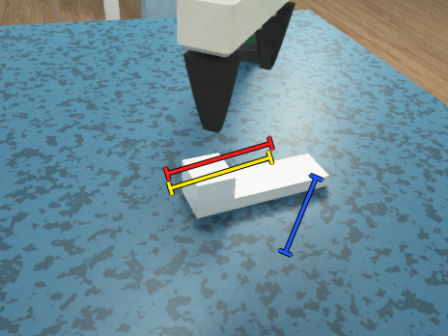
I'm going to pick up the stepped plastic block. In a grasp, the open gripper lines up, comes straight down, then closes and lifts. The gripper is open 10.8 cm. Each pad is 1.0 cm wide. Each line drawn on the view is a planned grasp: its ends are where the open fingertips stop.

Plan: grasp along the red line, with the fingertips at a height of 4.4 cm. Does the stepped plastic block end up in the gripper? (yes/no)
no
